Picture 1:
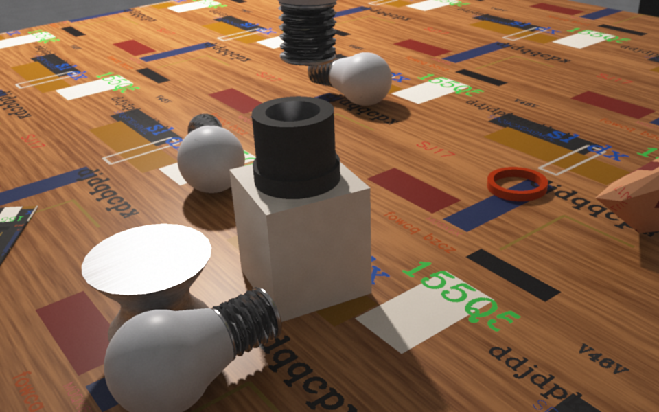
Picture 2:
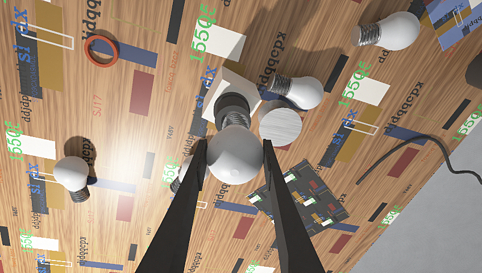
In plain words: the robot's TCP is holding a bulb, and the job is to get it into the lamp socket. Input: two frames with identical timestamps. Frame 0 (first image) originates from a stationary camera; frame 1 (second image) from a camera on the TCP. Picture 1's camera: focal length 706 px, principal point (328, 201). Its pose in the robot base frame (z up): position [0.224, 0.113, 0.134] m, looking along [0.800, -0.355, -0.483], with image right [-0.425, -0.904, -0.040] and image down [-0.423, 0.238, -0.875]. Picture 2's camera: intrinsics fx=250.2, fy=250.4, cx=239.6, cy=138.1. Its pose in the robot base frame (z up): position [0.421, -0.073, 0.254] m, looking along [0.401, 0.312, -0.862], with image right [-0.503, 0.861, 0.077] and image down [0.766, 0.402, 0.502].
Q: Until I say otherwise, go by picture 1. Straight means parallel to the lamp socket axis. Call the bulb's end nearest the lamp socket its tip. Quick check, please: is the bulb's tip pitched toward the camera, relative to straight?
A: Yes
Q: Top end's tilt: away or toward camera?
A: away
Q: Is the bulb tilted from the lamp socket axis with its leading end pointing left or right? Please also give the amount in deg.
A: left, 3°
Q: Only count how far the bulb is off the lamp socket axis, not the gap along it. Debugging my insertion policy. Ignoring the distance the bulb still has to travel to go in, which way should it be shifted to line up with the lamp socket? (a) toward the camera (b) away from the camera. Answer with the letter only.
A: b
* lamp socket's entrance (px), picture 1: (292, 110)
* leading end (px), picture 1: (308, 59)
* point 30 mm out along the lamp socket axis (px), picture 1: (288, 49)
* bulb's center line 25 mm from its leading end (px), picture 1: (307, 2)
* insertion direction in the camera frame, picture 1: [0.04, 0.87, 0.48]
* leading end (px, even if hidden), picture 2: (236, 123)
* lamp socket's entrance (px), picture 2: (233, 122)
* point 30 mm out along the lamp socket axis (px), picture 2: (234, 135)
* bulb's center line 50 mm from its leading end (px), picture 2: (235, 152)
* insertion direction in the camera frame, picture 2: [-0.08, -0.50, 0.86]
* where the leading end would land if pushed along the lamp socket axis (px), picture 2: (234, 112)
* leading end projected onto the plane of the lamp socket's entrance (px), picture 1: (311, 116)
